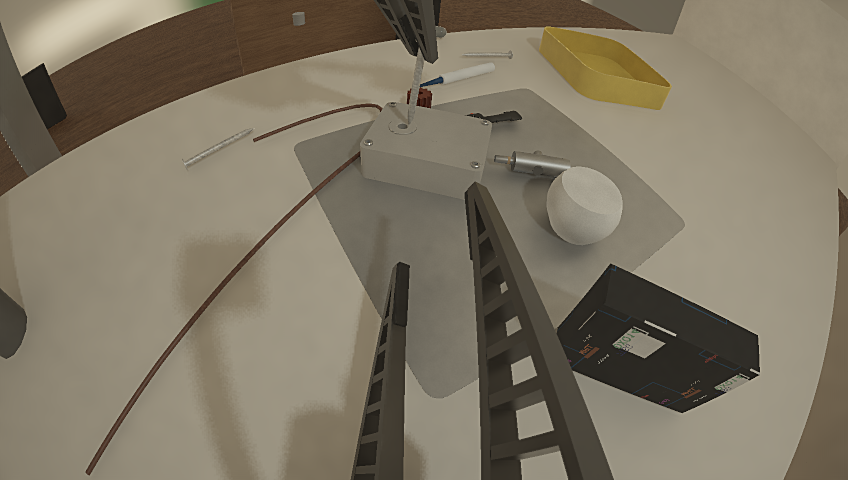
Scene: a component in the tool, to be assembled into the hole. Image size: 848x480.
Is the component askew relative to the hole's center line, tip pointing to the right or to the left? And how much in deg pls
Left, 5°
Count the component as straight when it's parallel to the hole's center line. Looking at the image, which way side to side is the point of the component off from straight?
Left
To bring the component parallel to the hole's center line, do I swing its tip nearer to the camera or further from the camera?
Nearer
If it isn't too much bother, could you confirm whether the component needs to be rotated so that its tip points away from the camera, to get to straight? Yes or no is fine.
No
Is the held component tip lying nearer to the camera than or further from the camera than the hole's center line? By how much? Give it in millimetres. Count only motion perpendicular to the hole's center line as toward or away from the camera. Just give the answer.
Further, 1 mm
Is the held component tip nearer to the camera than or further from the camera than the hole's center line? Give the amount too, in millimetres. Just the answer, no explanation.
Further, 1 mm
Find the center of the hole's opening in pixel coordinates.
(402, 125)
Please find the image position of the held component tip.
(409, 124)
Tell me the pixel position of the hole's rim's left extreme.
(397, 125)
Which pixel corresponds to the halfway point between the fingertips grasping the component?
(423, 56)
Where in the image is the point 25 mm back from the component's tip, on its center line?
(414, 95)
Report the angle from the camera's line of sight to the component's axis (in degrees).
52°
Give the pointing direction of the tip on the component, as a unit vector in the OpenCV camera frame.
[-0.16, 0.55, 0.82]
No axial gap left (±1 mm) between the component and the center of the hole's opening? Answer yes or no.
Yes
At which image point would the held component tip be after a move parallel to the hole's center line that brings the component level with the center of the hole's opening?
(409, 124)
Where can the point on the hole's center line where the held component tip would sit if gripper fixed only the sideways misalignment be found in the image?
(402, 125)
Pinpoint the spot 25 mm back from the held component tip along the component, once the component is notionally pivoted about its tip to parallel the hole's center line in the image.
(411, 93)
